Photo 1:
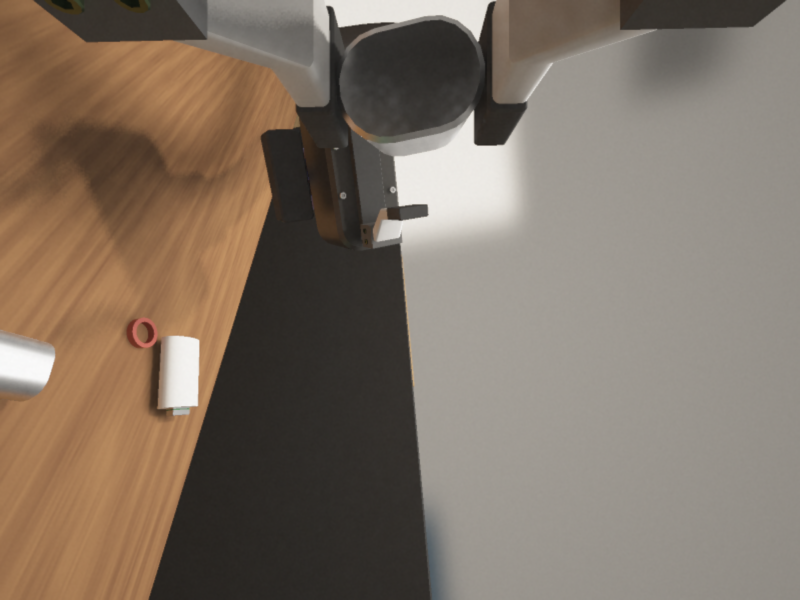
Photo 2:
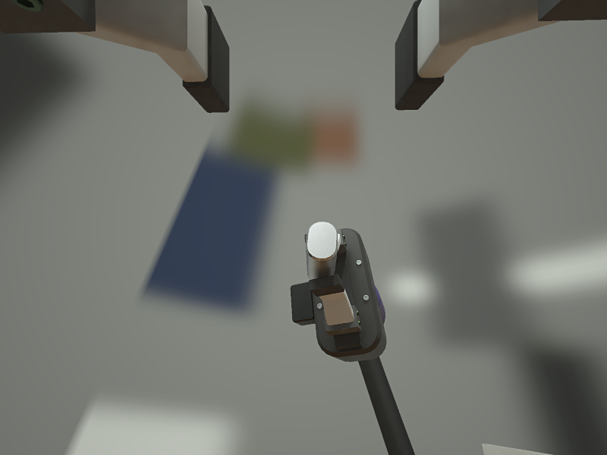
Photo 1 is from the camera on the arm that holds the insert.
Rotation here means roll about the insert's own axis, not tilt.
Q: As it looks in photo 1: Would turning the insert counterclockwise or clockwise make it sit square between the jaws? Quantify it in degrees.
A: 10.0° clockwise

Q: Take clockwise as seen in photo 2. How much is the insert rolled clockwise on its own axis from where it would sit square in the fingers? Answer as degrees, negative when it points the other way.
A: 10.0

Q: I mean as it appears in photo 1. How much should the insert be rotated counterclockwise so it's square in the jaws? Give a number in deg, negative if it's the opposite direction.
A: -10.0

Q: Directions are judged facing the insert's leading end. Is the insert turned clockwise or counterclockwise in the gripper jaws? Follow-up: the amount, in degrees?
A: 10.0° clockwise
